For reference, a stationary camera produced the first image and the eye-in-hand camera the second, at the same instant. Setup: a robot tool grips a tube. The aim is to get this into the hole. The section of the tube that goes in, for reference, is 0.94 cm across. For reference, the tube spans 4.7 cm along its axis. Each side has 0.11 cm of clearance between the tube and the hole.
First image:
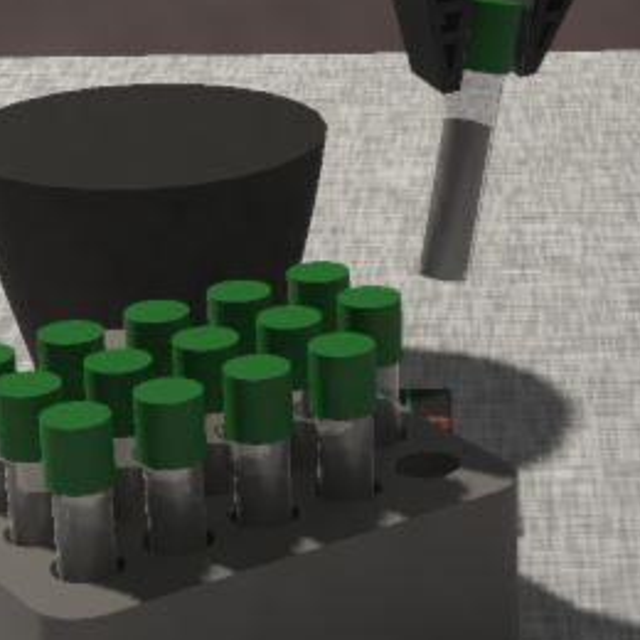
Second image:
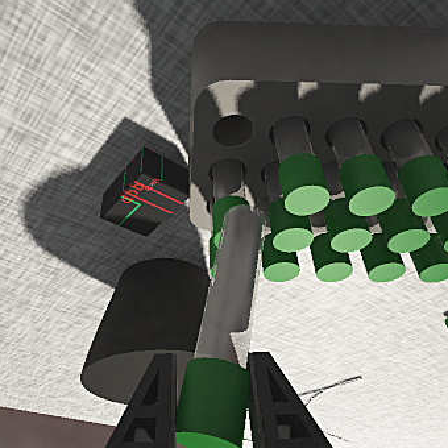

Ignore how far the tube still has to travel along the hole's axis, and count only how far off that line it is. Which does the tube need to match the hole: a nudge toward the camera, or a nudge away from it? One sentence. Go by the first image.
It needs a nudge away from the camera.
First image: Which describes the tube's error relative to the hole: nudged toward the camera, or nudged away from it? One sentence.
It's nudged toward the camera.
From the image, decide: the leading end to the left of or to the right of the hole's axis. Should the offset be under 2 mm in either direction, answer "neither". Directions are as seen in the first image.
Right
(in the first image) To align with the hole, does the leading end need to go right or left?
Left
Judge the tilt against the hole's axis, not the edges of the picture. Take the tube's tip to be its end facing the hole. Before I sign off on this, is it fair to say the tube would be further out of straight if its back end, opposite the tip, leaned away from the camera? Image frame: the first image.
Yes
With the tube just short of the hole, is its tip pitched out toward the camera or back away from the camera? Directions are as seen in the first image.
Out toward the camera
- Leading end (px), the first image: [442, 275]
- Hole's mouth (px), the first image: [426, 463]
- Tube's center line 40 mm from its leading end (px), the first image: [481, 40]
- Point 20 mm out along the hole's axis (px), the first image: [423, 357]
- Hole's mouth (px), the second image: [233, 131]
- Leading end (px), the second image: [245, 217]
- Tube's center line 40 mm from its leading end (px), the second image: [214, 398]
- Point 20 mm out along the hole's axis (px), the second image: [239, 181]
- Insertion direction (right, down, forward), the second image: [-0.02, -0.76, 0.65]
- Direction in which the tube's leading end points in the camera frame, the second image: [0.20, -0.74, 0.64]
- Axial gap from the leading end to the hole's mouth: 36 mm
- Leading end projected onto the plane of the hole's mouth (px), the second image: [233, 116]
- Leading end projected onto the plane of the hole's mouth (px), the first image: [446, 472]
